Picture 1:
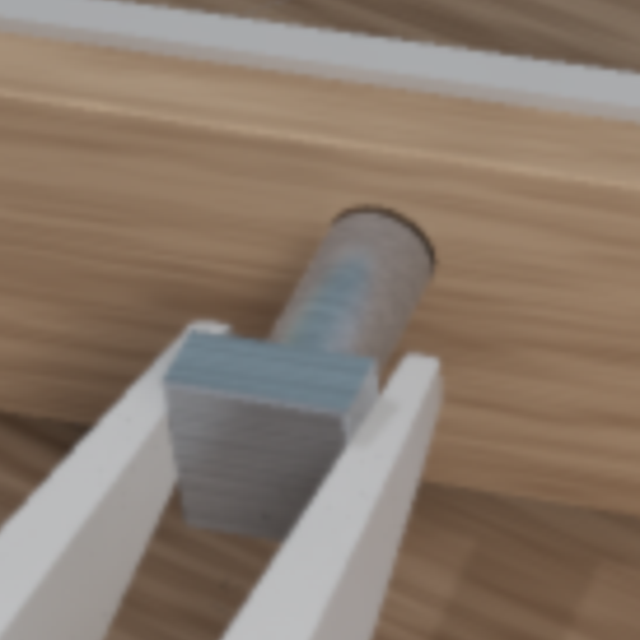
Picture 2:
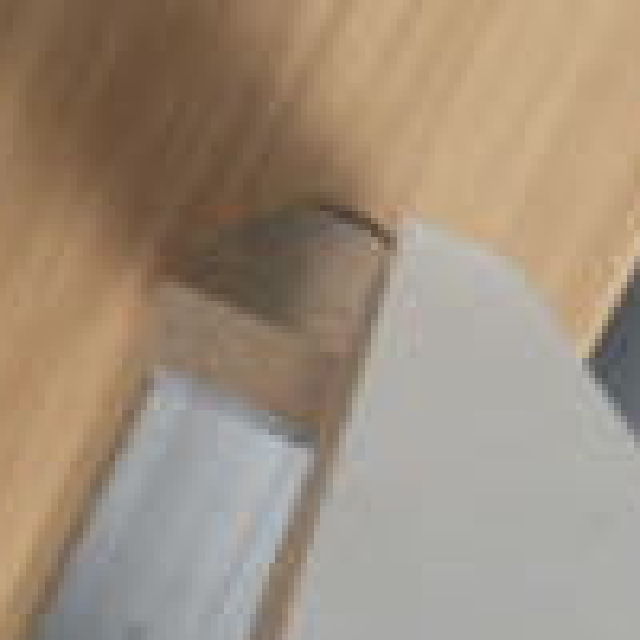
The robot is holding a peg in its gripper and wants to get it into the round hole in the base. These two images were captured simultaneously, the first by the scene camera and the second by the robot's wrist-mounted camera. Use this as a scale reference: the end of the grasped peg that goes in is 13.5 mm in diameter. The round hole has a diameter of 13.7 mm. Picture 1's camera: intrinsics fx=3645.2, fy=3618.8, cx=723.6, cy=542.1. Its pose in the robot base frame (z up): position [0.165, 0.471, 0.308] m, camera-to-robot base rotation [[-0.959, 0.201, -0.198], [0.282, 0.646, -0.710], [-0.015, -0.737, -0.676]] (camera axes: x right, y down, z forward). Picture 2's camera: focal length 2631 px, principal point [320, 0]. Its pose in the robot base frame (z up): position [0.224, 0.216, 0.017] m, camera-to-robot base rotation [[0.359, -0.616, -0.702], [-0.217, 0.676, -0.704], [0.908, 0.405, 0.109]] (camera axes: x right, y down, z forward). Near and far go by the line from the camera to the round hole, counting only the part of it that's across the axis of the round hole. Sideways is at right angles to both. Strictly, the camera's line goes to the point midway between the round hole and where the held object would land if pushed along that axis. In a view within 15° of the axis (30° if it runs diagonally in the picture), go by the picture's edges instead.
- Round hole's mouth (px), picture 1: [381, 251]
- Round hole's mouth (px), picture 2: [298, 315]
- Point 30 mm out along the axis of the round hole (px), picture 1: [296, 407]

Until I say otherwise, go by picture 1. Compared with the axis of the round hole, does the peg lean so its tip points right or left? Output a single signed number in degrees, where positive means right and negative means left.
0
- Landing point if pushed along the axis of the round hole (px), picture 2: [297, 316]

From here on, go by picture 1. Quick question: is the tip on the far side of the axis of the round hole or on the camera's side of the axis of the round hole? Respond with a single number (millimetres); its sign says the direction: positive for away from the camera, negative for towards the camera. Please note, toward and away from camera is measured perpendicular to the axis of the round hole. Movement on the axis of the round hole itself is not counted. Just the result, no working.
0.0
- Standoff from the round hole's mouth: 1.4 mm
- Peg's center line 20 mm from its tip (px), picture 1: [322, 361]
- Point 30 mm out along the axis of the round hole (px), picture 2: [293, 572]
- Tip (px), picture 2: [297, 325]

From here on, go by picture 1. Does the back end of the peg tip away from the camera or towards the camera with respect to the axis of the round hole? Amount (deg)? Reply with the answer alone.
0°
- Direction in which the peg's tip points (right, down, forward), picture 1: [0.25, -0.66, 0.71]
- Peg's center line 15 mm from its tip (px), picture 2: [294, 441]
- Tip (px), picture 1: [378, 258]
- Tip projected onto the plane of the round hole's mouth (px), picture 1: [381, 251]

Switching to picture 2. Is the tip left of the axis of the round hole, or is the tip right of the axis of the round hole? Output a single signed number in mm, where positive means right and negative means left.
-0.1
